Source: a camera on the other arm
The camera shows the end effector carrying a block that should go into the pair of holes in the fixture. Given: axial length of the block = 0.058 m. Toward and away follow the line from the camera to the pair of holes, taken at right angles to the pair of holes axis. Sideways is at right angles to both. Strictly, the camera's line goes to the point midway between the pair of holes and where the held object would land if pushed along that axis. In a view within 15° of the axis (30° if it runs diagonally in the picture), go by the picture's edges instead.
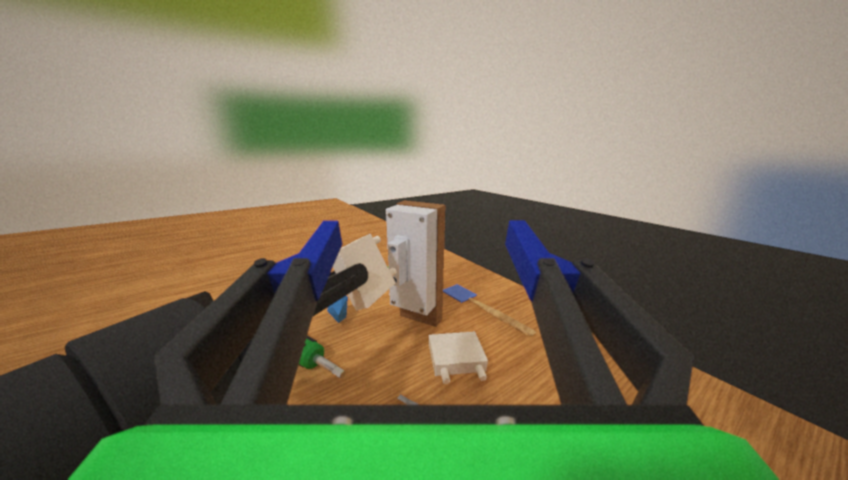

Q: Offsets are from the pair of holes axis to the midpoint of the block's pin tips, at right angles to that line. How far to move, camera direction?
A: 8.9 mm away from the camera.
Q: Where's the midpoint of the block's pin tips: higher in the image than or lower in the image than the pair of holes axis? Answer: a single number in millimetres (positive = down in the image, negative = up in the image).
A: -12.1
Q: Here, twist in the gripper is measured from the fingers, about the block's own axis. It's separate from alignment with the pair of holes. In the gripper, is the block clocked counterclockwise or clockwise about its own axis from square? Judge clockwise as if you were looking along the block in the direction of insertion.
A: Counterclockwise
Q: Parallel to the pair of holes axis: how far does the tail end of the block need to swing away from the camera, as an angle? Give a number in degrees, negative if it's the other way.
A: 2
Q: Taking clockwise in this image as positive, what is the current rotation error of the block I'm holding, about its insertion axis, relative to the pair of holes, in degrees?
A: -28°
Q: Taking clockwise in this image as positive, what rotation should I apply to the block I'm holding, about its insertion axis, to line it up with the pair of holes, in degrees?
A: +28°
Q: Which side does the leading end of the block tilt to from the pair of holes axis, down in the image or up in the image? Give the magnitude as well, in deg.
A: Up, 3 degrees
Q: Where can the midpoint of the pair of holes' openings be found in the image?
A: (393, 265)
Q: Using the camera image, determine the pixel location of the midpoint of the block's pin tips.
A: (386, 255)
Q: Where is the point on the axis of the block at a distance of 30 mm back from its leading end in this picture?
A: (367, 267)
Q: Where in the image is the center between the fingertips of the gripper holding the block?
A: (358, 272)
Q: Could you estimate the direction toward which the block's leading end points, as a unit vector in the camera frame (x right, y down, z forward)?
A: [0.41, -0.32, 0.86]
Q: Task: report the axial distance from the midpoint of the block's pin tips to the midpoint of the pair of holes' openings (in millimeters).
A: 11.6 mm
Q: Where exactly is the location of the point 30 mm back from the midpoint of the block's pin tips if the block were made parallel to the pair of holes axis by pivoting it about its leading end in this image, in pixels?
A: (366, 266)
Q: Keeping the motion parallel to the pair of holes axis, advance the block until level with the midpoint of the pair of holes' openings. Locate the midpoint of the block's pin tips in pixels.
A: (392, 251)
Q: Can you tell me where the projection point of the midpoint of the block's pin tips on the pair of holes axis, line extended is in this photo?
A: (386, 269)
